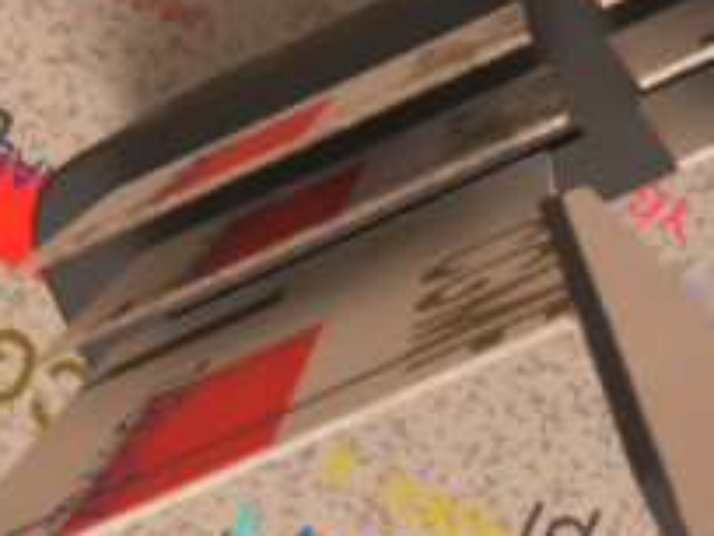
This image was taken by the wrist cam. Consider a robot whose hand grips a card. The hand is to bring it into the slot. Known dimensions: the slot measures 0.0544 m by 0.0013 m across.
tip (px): (329, 252)
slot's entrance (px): (373, 227)
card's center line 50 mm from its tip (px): (278, 356)
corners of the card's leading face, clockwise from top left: (126, 340), (534, 154), (537, 161), (130, 347)
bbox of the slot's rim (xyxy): [173, 129, 577, 322]
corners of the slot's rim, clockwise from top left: (173, 312), (572, 129), (577, 139), (178, 322)
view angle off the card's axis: 12°
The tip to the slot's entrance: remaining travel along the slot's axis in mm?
Can't tell exactly from nearly end-on: probably 0 to 16 mm. A look from the side would settle it.
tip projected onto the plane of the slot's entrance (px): (337, 236)
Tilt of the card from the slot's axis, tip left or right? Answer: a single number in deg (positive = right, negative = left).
0
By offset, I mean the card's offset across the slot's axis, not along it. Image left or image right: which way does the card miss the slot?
Image left
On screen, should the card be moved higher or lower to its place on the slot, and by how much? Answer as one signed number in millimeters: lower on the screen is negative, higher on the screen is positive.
+1 mm
